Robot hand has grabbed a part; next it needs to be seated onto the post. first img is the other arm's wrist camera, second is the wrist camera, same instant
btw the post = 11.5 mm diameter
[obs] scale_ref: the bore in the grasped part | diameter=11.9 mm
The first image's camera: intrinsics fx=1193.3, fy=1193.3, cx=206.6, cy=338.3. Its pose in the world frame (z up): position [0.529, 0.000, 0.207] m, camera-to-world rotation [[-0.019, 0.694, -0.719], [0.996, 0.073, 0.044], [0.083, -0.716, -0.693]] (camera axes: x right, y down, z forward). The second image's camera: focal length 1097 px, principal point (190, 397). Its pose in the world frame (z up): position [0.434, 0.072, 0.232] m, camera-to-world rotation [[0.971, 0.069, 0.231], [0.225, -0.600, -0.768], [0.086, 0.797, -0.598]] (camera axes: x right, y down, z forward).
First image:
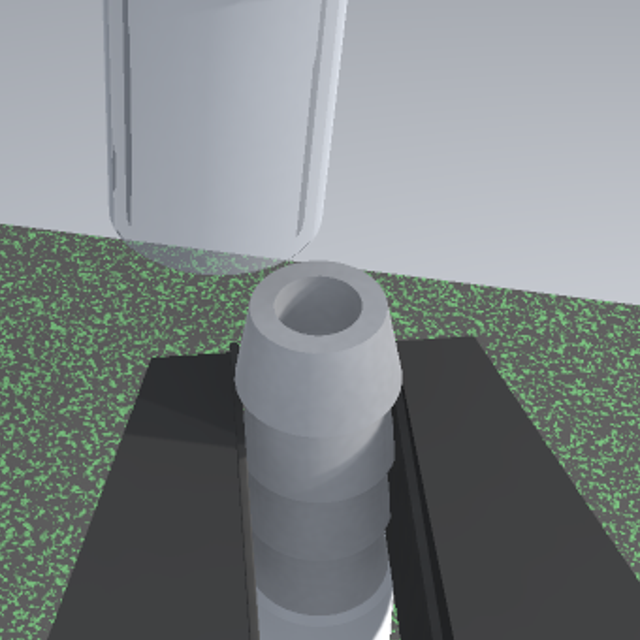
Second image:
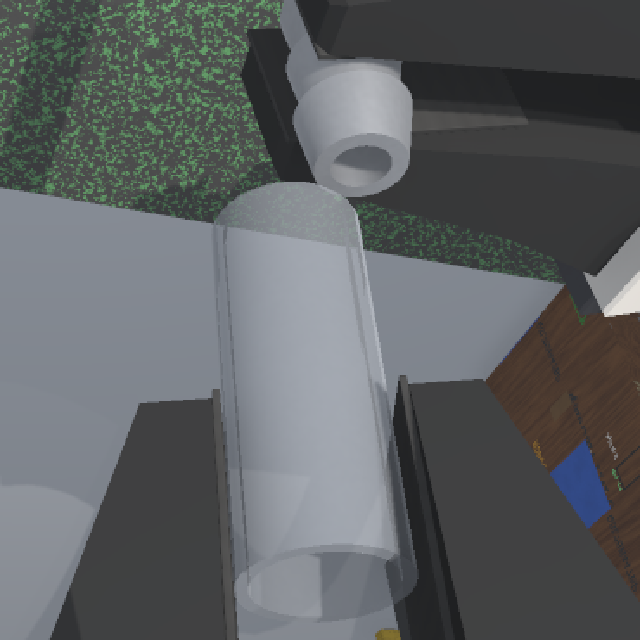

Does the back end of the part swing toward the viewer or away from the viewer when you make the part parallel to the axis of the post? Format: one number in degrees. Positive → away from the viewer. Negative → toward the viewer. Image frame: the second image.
6
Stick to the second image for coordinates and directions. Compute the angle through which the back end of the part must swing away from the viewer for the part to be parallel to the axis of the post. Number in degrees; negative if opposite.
6
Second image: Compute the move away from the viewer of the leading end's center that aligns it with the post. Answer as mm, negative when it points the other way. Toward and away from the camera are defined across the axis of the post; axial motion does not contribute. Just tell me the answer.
-3.6
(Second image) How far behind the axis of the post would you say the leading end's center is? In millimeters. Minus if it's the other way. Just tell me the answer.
3.6
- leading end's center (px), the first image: (215, 211)
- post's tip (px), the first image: (318, 305)
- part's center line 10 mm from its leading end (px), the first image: (221, 77)
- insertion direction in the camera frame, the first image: [0.06, 0.72, 0.69]
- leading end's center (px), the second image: (284, 233)
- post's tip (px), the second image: (361, 166)
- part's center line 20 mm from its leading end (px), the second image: (304, 406)
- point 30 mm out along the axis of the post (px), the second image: (409, 456)
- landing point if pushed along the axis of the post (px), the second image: (281, 204)
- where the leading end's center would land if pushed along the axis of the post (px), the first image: (218, 251)
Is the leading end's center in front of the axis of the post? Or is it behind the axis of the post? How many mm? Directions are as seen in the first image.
behind, 5.8 mm
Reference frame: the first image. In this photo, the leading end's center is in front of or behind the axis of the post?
behind
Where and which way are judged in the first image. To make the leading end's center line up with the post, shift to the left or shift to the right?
right
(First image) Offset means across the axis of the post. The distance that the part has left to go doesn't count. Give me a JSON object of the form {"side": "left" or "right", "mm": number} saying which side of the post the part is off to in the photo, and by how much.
{"side": "left", "mm": 6.5}
